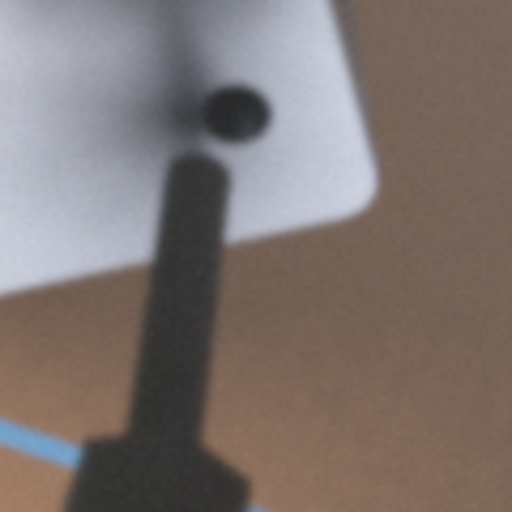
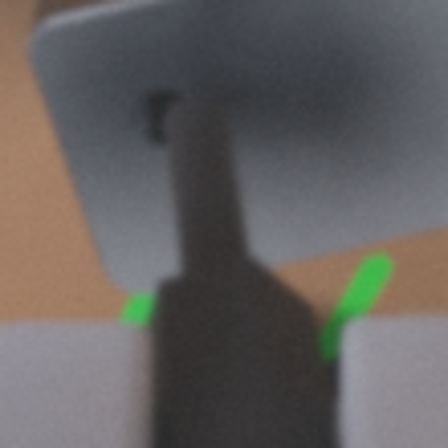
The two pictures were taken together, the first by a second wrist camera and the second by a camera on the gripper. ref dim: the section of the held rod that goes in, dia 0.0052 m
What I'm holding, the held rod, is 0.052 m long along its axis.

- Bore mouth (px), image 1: (236, 114)
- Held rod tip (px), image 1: (198, 178)
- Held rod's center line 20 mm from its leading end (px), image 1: (172, 375)
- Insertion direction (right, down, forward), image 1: [0.00, -0.42, 0.91]
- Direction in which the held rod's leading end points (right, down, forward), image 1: [0.09, -0.52, 0.85]
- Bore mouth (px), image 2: (163, 118)
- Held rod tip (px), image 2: (197, 121)
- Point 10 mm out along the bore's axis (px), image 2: (158, 191)
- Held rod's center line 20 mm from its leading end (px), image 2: (214, 253)
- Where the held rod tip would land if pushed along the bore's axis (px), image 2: (198, 90)
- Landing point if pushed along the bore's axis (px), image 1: (198, 145)
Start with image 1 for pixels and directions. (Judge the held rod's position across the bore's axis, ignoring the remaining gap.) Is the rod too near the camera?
No
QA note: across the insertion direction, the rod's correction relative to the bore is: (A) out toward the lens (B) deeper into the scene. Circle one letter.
A
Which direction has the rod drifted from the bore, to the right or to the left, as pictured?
It has drifted to the left.
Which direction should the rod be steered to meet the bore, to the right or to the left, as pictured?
It should be steered to the right.
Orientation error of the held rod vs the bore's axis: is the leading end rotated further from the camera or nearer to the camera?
Nearer
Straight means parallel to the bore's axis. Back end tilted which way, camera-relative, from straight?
Away from the camera.
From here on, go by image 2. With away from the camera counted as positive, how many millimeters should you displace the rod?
3.0 mm
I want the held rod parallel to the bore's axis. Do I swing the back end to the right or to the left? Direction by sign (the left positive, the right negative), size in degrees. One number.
5
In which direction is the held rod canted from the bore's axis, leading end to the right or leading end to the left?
Left
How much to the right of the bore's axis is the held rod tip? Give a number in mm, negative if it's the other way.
2.8
